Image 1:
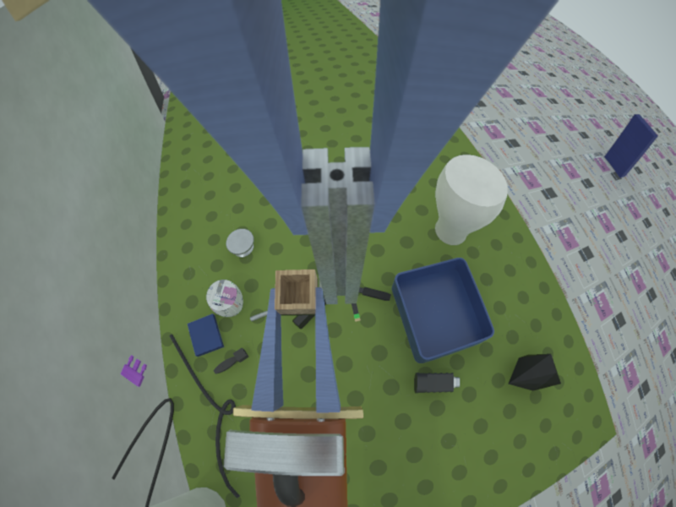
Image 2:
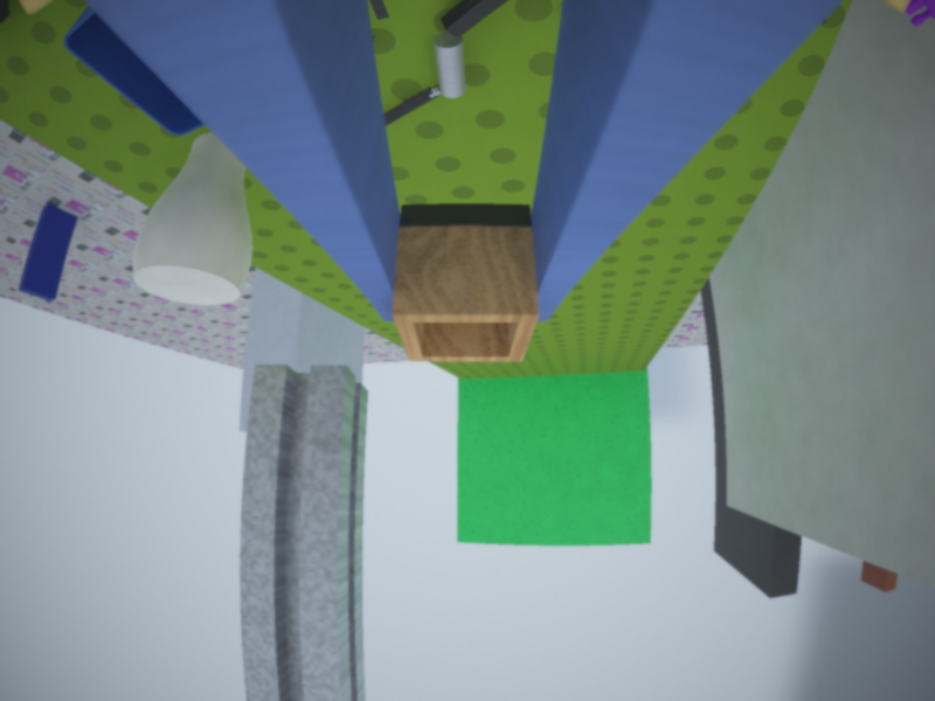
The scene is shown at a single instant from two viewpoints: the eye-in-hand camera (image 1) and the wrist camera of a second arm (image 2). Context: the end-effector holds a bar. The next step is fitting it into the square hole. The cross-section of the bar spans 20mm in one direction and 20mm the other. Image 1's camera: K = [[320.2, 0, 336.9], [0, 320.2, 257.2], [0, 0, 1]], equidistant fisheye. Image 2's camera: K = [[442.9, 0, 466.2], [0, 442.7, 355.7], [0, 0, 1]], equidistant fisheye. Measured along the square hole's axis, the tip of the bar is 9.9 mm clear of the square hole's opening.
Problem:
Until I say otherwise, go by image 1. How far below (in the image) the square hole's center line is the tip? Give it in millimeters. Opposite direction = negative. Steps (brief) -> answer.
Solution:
Tip at [341, 289], square hole at [294, 289]
Gap along the axis ≈ 9.9 mm
Pushed straight in, it lands at [341, 292]
Its miss has a component of 3.6 px toward the bottom of the picture
Scale that way ≈ 1.38 px/mm
Offset = 3.6 / 1.38 = 2.6 mm
Final answer: 2.6
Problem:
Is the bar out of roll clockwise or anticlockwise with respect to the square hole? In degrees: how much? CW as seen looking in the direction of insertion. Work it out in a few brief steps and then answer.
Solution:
Across its tip, its midline runs from [326, 289] to [355, 288]
Matched to the square hole, that would run from [326, 289] to [355, 288]
So it's rolled about 0°
Final answer: 0 degrees
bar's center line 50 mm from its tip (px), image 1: [340, 266]
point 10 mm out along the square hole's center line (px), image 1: [292, 285]
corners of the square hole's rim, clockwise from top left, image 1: [280, 275], [309, 274], [309, 303], [279, 304]
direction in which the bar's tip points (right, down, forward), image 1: [0.02, 0.34, 0.94]
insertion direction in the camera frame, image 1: [0.02, 0.34, 0.94]
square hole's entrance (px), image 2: [465, 341]
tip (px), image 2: [314, 378]
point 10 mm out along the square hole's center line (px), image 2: [465, 384]
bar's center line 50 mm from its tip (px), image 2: [305, 611]
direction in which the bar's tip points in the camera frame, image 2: [0.00, -0.95, 0.33]
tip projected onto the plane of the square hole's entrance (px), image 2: [319, 336]
